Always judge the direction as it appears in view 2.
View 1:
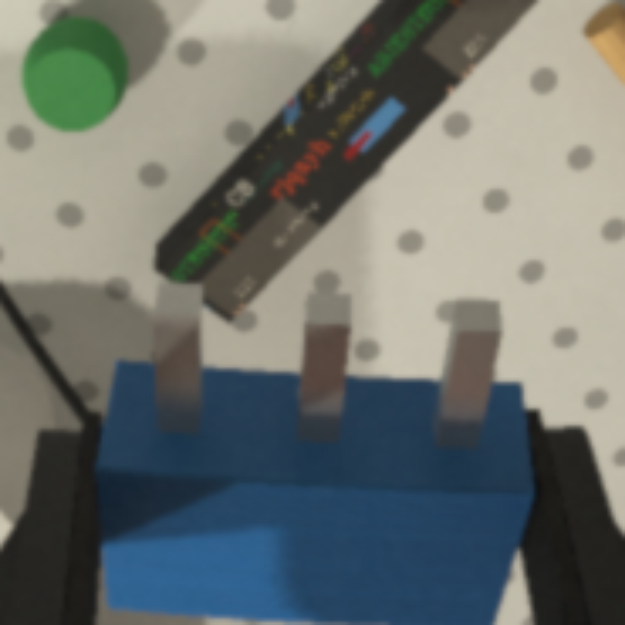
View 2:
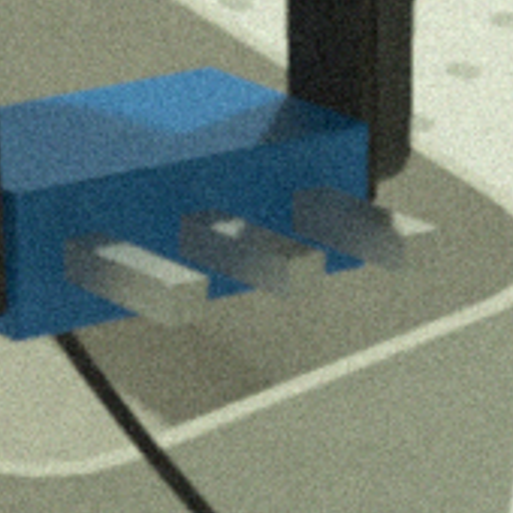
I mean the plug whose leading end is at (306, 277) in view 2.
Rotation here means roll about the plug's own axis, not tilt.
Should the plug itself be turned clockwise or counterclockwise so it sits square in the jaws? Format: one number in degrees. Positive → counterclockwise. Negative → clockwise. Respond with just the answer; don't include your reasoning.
4.7
